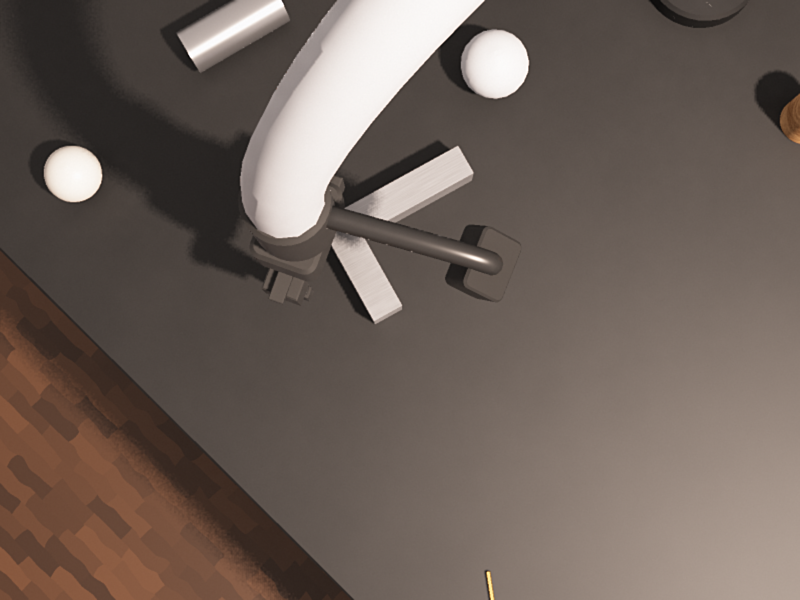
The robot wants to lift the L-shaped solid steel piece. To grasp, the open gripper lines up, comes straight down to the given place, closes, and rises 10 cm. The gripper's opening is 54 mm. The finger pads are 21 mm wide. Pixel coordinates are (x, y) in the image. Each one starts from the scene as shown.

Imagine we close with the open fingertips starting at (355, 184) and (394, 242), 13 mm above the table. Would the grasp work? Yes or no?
Yes

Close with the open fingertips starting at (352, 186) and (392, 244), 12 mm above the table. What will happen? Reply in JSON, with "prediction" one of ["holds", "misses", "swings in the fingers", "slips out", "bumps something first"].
{"prediction": "holds"}

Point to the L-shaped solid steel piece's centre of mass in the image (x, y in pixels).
(387, 227)

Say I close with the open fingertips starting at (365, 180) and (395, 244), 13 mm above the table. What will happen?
It's held firmly, and lifts cleanly.

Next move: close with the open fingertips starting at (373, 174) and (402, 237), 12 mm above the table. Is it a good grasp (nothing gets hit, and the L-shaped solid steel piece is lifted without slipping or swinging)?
Yes

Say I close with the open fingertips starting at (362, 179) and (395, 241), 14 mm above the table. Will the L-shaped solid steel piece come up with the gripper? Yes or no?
Yes
